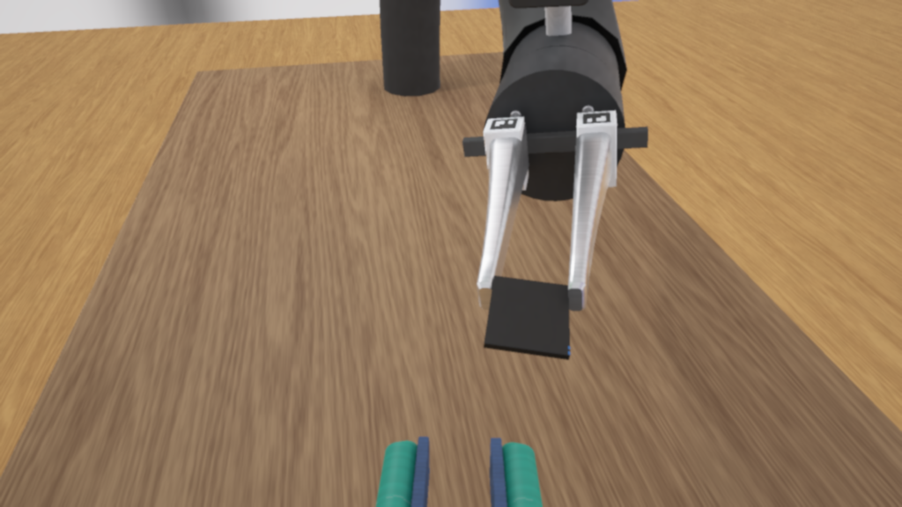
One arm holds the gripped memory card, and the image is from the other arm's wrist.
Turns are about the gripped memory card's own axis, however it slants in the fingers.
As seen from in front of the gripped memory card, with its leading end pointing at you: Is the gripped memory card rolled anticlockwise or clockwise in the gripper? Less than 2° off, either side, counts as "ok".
clockwise
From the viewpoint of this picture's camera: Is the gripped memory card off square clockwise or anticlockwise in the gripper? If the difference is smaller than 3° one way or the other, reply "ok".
clockwise
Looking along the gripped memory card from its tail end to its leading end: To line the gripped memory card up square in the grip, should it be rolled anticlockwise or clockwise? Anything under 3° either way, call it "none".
clockwise
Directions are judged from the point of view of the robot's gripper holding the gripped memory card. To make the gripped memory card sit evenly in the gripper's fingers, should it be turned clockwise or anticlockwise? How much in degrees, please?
clockwise, 12°
